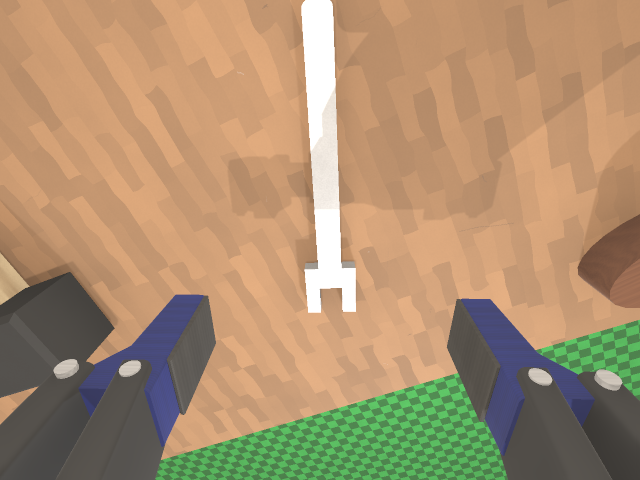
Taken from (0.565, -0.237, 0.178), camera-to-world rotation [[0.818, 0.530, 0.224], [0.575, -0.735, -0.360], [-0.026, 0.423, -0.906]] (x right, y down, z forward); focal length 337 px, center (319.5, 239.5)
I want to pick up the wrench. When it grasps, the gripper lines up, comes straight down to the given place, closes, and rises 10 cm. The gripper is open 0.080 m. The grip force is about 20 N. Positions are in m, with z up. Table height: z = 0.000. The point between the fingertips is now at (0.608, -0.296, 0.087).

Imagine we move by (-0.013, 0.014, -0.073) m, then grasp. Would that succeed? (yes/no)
no

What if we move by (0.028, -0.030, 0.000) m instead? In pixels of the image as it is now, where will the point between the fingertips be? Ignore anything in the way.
(344, 407)

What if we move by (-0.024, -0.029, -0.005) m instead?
(229, 333)

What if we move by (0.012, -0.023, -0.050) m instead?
(323, 298)

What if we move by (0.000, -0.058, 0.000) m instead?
(244, 416)

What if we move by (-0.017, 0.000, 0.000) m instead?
(289, 297)

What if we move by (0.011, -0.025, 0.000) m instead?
(314, 379)

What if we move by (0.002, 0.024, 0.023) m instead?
(392, 323)

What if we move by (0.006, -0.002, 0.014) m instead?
(344, 364)
